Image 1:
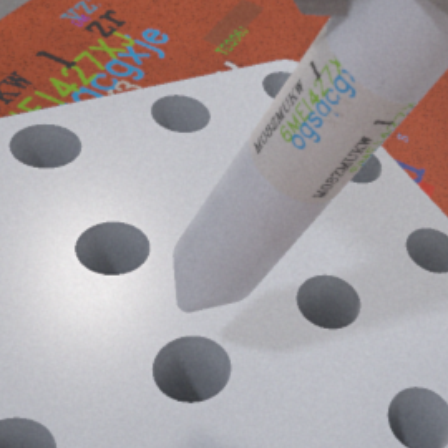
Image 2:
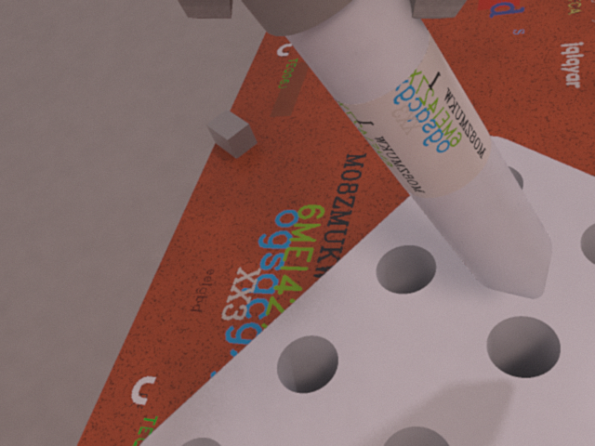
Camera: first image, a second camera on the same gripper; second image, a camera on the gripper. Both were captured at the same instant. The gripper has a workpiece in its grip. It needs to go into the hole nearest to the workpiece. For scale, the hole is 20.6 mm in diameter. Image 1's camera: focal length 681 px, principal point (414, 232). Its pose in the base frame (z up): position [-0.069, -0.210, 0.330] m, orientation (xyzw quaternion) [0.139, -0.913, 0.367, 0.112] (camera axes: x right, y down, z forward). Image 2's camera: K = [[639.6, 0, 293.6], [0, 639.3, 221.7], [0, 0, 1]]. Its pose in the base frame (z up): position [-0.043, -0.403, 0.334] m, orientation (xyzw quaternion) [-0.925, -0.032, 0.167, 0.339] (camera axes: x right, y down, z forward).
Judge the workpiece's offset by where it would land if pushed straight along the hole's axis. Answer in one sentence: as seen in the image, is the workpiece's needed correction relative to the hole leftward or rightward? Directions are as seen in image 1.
Its needed correction is rightward.

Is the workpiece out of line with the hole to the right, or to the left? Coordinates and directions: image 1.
left

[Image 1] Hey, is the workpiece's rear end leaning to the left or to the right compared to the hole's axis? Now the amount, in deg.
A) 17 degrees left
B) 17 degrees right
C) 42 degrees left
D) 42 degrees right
B

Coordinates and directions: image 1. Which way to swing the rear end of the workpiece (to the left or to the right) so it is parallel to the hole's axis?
Left

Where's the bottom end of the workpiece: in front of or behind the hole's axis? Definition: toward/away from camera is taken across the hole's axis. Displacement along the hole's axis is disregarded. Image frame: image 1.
Behind
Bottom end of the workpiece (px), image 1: (186, 303)
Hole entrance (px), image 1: (192, 368)
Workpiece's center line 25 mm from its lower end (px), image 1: (229, 248)
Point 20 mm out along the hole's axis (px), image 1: (198, 328)
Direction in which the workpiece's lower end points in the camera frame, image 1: [-0.58, 0.55, 0.60]
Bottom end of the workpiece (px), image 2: (534, 290)
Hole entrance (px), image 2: (522, 346)
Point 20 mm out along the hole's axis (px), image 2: (520, 309)
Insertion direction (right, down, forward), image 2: [0.29, 0.64, 0.71]
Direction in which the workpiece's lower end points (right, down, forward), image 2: [0.56, 0.55, 0.62]
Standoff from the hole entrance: 28.9 mm
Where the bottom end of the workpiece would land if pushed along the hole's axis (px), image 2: (536, 346)
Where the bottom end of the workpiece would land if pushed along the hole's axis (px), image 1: (179, 363)
